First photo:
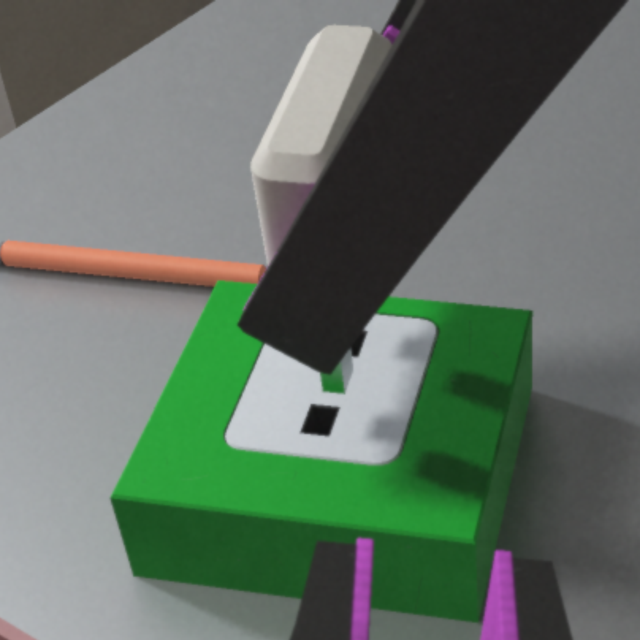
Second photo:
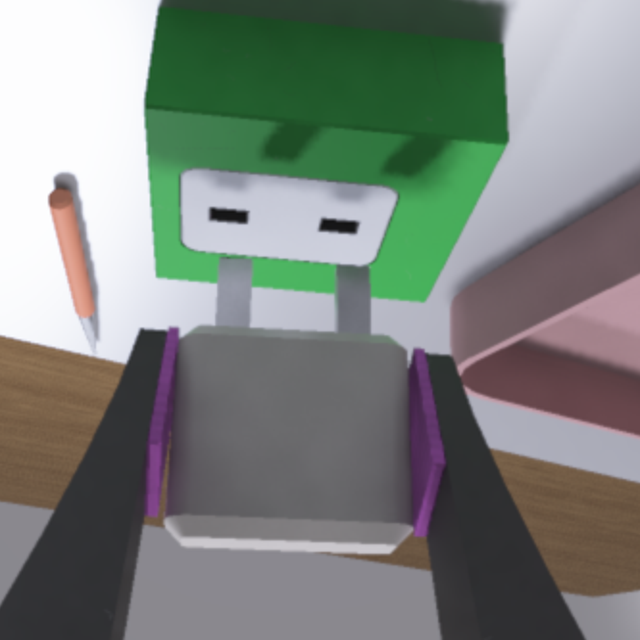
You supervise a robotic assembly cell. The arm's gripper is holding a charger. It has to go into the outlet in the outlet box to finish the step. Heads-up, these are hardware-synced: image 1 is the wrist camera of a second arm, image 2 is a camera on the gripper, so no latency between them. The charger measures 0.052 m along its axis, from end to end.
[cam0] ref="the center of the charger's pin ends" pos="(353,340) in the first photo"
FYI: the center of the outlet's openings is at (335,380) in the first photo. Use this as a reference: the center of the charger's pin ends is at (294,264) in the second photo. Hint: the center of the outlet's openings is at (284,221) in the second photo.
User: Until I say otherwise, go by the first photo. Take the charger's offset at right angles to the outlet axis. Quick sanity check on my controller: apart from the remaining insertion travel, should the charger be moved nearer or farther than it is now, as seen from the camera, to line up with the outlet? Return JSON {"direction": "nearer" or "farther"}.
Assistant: {"direction": "farther"}
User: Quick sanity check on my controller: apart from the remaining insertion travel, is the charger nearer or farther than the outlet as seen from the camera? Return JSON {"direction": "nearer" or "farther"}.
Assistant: {"direction": "nearer"}
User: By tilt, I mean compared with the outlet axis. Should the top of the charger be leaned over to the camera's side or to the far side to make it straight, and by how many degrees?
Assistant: To the far side, 2 degrees.
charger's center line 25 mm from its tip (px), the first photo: (339,229)
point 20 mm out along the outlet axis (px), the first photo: (324,296)
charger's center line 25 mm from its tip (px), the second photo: (291,389)
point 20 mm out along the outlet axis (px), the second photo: (277,312)
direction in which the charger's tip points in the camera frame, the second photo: [0.02, -0.90, 0.44]
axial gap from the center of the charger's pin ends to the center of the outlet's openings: 12.2 mm
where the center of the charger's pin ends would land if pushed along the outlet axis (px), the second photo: (297,209)
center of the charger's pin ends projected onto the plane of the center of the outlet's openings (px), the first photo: (358,390)
